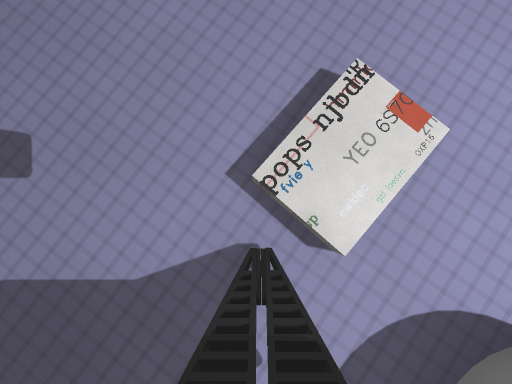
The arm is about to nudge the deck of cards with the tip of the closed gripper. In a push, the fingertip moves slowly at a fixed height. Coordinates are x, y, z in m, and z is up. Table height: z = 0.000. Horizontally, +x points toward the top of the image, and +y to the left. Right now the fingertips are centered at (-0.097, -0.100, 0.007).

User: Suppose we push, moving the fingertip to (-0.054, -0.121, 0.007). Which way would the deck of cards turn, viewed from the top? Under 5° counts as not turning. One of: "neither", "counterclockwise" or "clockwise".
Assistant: clockwise
